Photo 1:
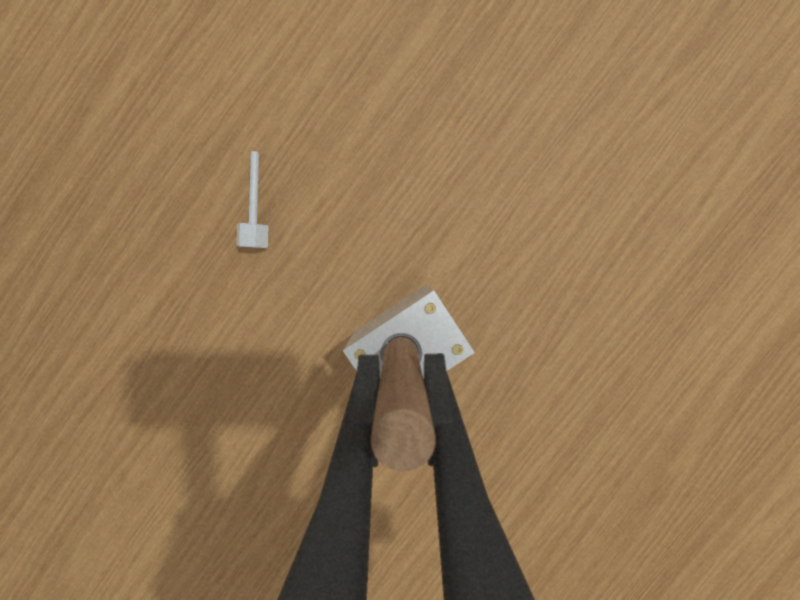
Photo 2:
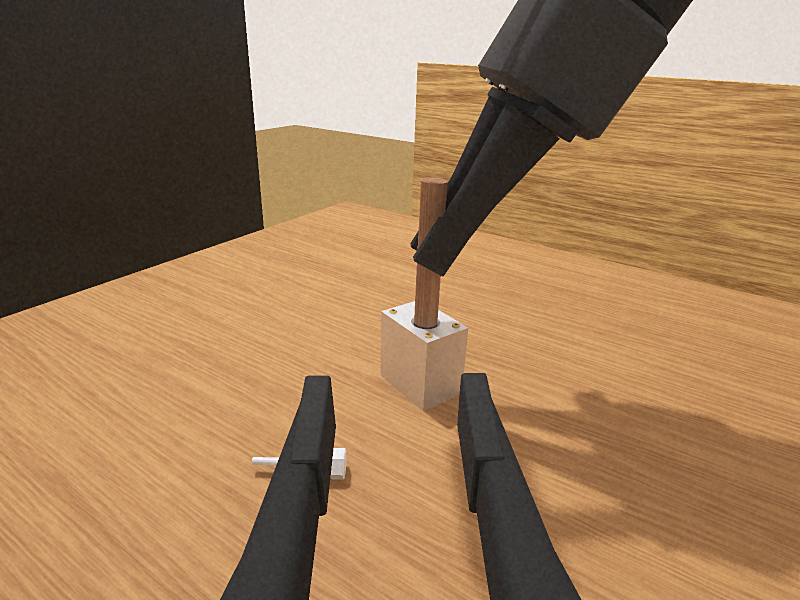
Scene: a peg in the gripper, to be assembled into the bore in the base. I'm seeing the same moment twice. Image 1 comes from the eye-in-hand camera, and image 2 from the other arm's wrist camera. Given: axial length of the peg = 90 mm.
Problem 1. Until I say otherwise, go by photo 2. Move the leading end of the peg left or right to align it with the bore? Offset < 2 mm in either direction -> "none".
none

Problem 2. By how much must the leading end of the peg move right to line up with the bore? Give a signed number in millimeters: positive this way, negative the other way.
0

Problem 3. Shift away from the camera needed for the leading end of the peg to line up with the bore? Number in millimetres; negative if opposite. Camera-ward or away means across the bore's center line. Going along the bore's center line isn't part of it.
0
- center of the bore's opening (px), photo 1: [401, 353]
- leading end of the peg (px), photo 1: [401, 353]
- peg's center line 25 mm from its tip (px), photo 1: [401, 368]
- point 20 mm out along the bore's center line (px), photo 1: [401, 364]
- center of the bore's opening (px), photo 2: [425, 321]
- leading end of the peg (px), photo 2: [425, 321]
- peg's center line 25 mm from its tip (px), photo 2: [427, 285]
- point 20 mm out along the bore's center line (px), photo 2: [427, 293]
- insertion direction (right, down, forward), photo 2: [-0.03, 0.90, 0.44]
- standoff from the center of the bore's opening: 0 mm
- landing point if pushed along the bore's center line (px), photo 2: [425, 322]
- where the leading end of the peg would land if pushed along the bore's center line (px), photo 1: [401, 353]
